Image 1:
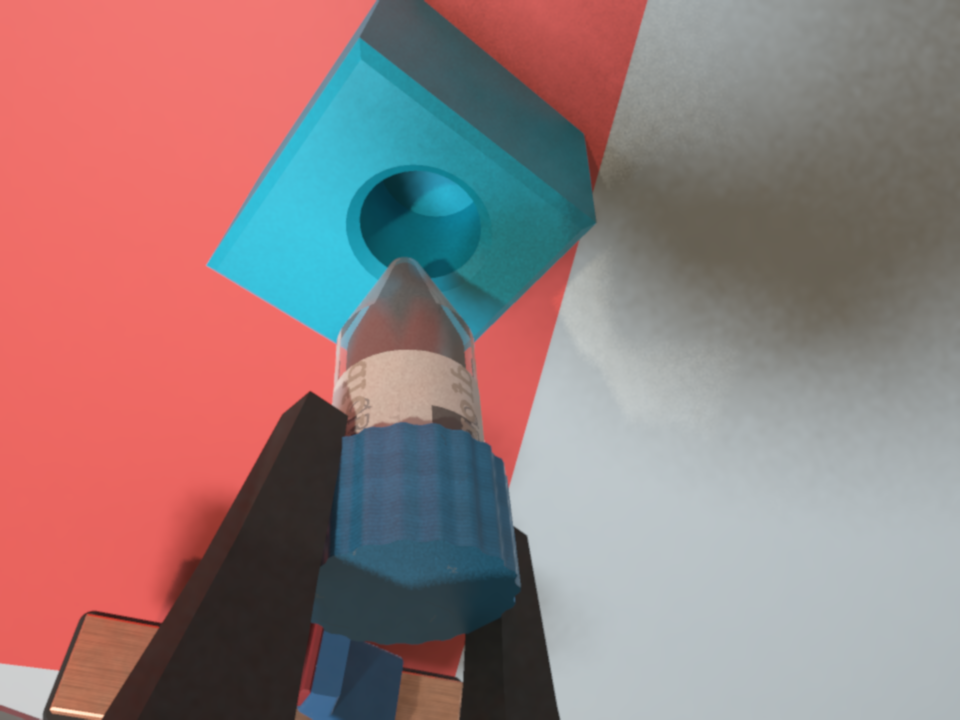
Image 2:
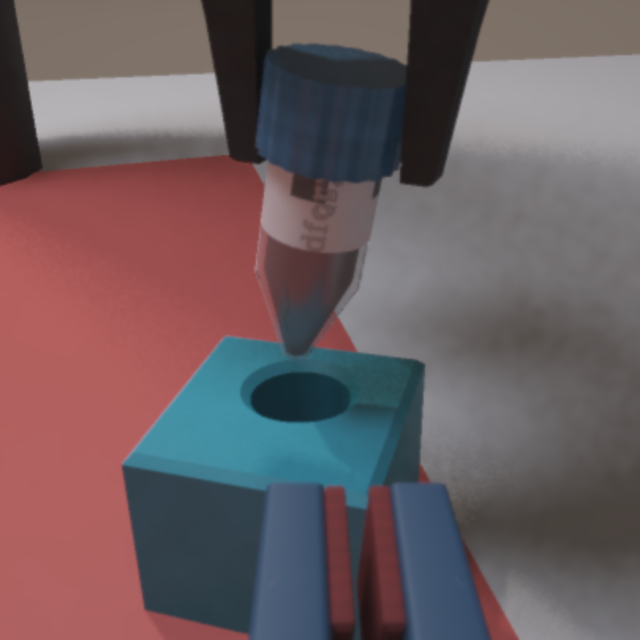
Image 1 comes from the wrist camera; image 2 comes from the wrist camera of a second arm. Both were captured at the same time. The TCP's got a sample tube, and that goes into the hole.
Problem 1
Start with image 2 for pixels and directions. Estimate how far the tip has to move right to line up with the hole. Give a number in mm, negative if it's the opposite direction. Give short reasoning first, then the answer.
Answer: Tip at (295, 353), hole at (300, 389)
Gap along the axis ≈ 9.2 mm
Pushed straight in, it lands at (296, 393)
Its miss has a component of 3.9 px left
Scale that way ≈ 4.97 px/mm
Offset = 3.9 / 4.97 = 0.8 mm
Final answer: +0.8
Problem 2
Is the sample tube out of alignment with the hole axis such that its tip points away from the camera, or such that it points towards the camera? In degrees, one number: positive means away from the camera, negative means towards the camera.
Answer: +5
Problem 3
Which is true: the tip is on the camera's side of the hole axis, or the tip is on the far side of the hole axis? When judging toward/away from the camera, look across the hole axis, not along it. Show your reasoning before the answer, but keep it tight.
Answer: Image 2: tip at (295, 353), hole at (300, 389)
Image 1: tip at (404, 269), hole at (419, 233)
Let g be the gap along the axis, d the offset away from image 2's camera, and s the offset to the right in image 2
s ≈ -0.8 mm
In image 2 it looks 7.0 mm out along the axis: 0.85 g + 0.52 d = 7.0
In image 1 it looks 6.0 mm out along the axis: 0.51 g - 0.85 d + 0.1 s = 6.0
Solving: g = 9.2 mm, d = -1.6 mm
Final answer: Camera's side
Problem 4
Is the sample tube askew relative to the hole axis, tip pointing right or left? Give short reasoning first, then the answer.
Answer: Tip at (295, 353)
50 mm back along its center line: (336, 99)
If it were straight, that would be at (286, 91)
The difference has a component of 48.8 px right
At about 6.1 px/mm, that's 48.8 / 6.1 = 8.0 mm
Its back end leans asin(8.0 / 50) = 9° that way, so its tip points left
Final answer: Left
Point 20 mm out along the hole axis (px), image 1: (404, 301)
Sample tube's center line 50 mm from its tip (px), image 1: (409, 551)
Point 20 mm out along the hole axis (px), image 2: (297, 299)
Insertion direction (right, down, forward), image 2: [0.04, 0.87, 0.49]
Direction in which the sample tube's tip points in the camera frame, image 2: [-0.12, 0.82, 0.55]
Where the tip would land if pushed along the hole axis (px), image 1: (411, 239)
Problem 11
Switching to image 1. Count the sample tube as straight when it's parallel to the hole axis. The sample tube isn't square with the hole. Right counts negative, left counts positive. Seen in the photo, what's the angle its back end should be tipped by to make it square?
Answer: 9°
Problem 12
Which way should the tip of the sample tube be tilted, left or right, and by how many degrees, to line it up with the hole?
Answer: Right, 9 degrees
